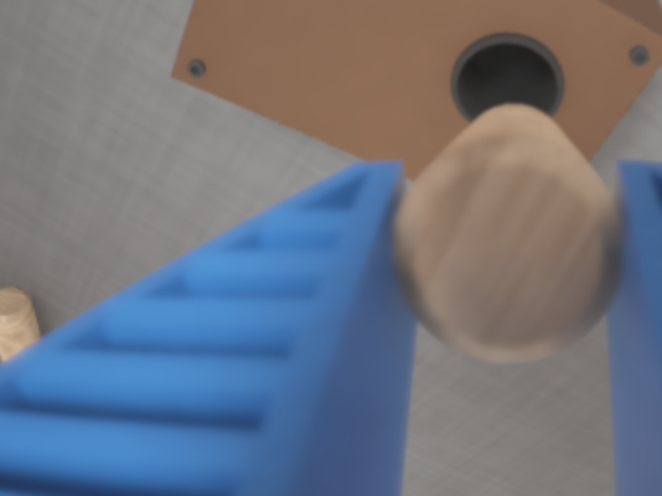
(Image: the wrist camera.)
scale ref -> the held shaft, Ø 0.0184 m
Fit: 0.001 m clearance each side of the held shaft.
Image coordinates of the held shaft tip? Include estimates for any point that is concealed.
(513, 157)
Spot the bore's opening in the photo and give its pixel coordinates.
(507, 88)
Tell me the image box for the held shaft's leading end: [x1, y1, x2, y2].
[472, 116, 555, 198]
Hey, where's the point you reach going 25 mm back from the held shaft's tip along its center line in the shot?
(512, 175)
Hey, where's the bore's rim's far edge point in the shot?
(504, 131)
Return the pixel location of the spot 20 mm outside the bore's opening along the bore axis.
(503, 140)
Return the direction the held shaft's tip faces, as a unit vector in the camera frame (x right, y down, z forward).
[-0.01, -0.26, 0.97]
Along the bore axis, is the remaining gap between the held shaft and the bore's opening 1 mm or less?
No
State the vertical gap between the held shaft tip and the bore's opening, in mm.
27.5
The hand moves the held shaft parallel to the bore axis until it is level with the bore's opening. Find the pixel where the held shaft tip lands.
(517, 83)
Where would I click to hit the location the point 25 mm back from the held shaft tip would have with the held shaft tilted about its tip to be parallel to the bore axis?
(509, 250)
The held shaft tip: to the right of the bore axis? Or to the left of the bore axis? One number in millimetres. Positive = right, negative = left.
2.0
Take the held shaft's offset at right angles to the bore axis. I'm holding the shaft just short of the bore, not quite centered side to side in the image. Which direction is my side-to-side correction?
Leftward.
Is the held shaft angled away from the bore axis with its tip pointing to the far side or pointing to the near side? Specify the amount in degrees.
27.3 deg to the far side
